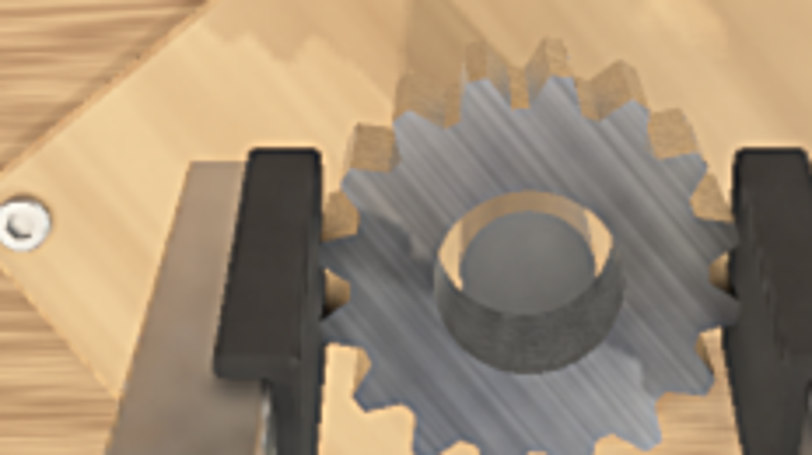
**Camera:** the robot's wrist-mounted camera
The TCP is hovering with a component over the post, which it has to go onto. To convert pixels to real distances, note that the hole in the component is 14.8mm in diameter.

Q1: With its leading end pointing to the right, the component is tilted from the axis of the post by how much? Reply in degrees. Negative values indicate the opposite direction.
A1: 0.0

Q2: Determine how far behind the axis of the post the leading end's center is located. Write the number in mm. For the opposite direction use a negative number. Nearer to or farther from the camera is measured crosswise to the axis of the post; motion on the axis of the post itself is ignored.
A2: -4.2

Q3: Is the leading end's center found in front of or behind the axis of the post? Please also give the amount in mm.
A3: 4.2 mm in front

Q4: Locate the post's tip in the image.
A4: [528, 277]

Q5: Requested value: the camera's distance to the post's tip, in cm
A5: 17.8 cm

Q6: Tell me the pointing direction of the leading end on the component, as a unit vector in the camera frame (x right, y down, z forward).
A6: [0.00, -0.14, 0.99]

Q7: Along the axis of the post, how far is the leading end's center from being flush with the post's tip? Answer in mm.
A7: 0.3 mm

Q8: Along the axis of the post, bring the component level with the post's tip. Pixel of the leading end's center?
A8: [523, 229]
